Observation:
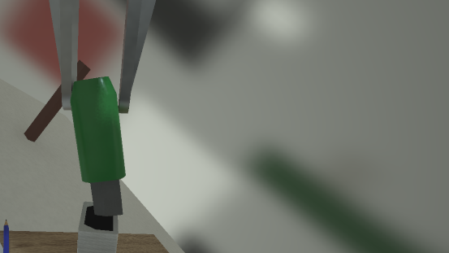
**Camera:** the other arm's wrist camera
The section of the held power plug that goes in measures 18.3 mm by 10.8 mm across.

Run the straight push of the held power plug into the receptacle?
Not yet. Swing the held power plug's tail end 12 degrees to the right and 9 degrees toward the viewer, pivoting on its tip. Move the held power plug 0.004 m to the left and 0.001 m away from the viewer. Then push it straight in.

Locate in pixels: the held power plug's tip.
[108, 207]

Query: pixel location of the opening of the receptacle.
[99, 216]

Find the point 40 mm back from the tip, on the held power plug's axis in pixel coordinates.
[95, 106]

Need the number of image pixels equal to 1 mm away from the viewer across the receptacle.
1.3

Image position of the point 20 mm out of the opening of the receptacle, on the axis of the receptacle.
[102, 172]

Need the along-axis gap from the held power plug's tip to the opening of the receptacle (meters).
0.005 m

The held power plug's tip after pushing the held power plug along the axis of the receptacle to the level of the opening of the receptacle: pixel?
[107, 218]

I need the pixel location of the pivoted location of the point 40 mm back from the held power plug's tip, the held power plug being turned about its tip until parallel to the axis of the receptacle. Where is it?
[118, 107]
